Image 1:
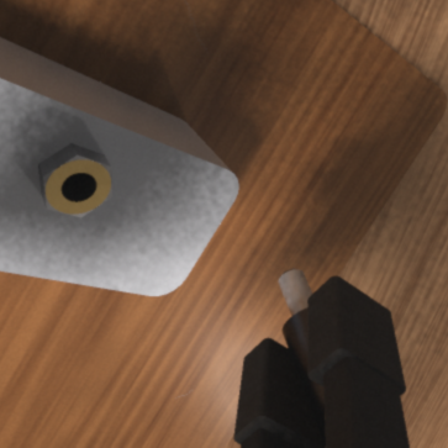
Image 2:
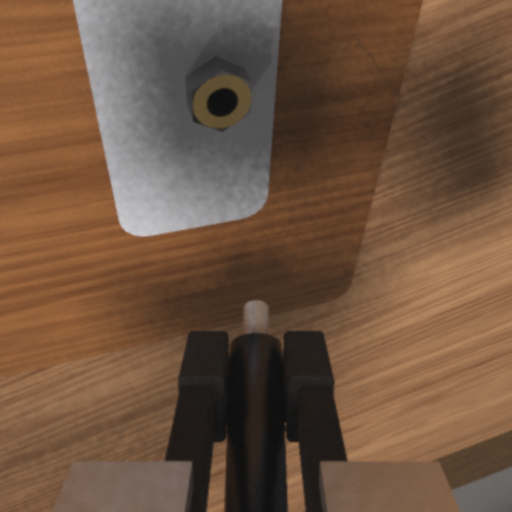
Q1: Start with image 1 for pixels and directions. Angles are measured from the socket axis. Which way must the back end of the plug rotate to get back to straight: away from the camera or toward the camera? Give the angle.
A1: Toward the camera, 9.3°
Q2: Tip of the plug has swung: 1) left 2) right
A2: 2
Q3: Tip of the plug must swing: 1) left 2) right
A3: 1
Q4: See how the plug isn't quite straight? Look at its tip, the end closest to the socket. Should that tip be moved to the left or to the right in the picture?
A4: Left
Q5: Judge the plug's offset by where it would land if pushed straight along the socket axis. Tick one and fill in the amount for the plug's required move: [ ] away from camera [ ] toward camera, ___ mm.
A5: Toward camera, 33 mm
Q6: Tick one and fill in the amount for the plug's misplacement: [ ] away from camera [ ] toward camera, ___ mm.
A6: Away from camera, 33 mm
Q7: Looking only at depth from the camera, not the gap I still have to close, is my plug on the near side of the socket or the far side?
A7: It's on the far side.
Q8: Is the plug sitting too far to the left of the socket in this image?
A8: No
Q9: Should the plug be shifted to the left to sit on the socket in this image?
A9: Yes
